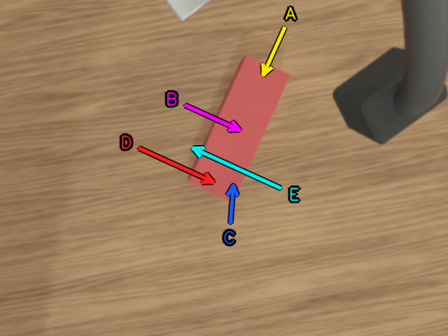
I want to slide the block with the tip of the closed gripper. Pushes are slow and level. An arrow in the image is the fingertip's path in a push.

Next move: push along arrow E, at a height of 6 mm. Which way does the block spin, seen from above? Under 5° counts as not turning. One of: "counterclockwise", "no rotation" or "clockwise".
clockwise
